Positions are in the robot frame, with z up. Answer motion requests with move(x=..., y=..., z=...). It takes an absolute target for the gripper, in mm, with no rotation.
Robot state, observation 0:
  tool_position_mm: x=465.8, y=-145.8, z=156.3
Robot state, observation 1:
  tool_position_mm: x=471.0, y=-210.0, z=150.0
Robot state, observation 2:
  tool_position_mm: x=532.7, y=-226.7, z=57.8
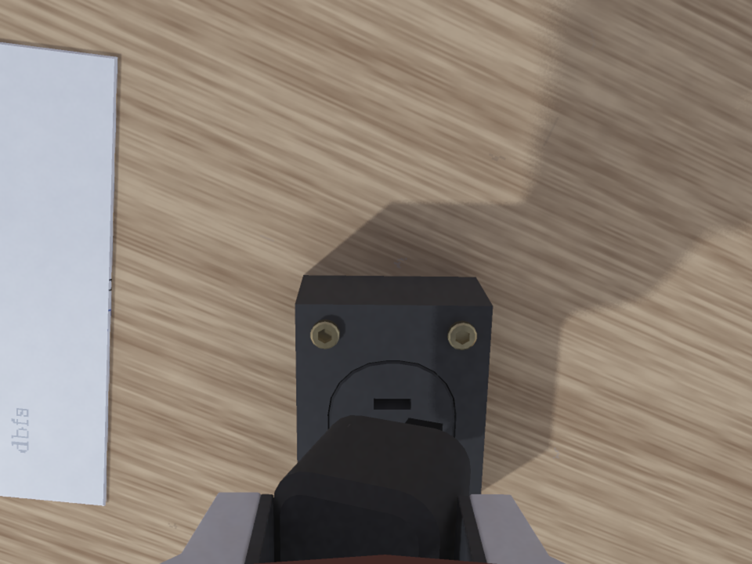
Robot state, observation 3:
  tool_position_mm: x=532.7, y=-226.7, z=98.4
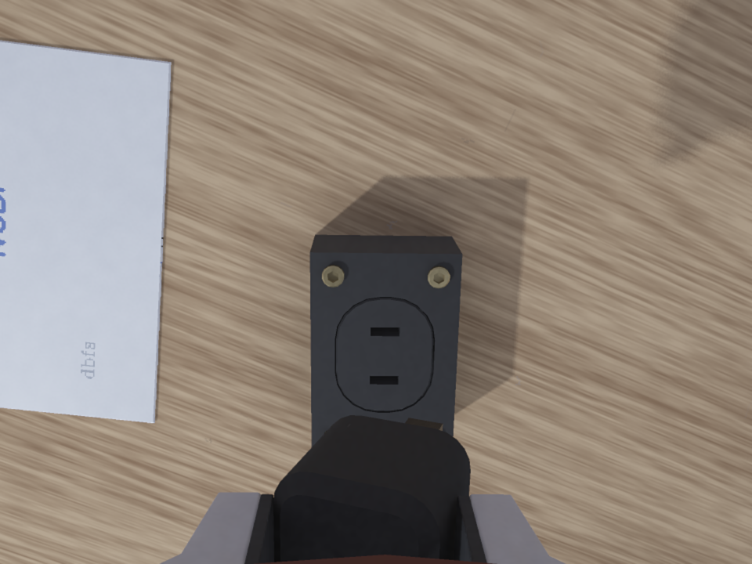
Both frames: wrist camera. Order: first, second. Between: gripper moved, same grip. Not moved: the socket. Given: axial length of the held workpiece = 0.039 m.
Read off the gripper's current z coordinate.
98.4 mm
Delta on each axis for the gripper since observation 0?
x=66.9, y=-80.9, z=-57.9
